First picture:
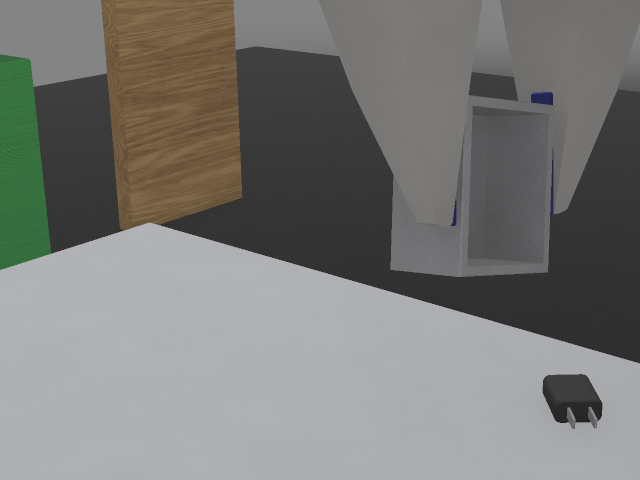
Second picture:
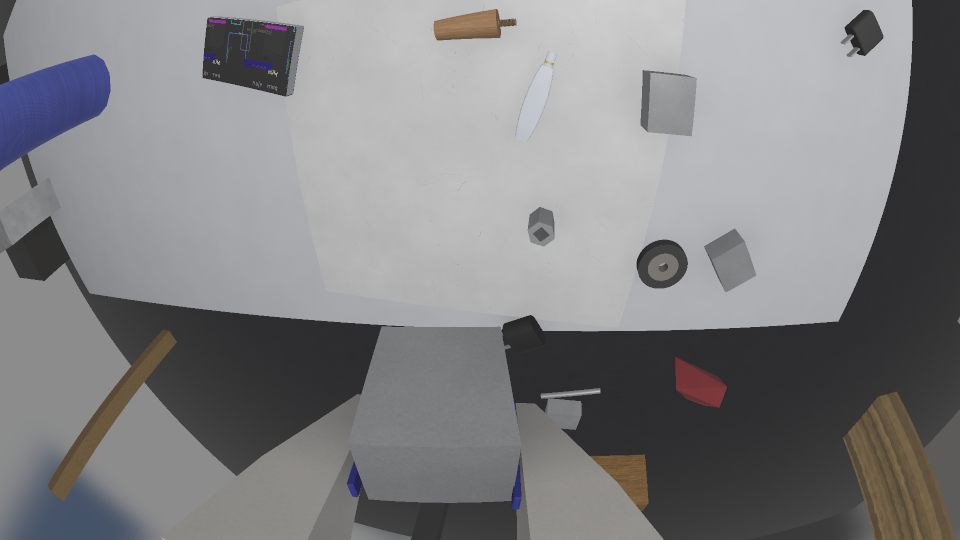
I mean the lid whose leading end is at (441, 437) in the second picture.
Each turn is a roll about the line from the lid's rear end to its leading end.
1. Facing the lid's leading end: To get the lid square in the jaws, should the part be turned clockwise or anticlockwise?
anticlockwise

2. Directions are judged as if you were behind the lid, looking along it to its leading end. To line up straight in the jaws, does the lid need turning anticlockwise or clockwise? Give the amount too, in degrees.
4 deg clockwise
